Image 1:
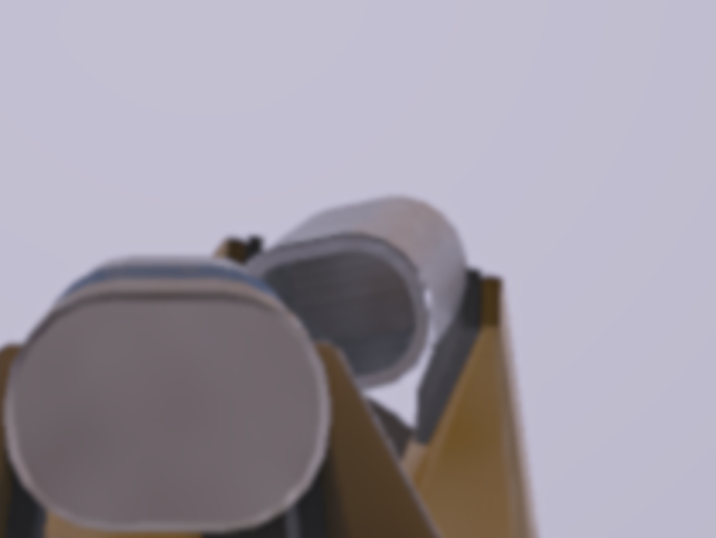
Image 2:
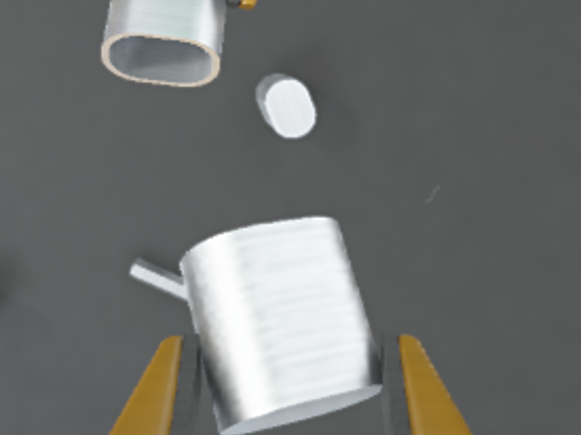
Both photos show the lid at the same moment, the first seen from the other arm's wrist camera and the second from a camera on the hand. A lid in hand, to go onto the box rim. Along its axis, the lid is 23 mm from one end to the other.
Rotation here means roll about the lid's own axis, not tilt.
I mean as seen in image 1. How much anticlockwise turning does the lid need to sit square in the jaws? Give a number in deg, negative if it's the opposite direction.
-23

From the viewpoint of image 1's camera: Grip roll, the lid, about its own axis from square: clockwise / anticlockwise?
anticlockwise

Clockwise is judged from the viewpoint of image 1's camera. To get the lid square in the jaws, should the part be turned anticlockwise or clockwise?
clockwise

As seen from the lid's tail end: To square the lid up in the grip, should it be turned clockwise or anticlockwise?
anticlockwise
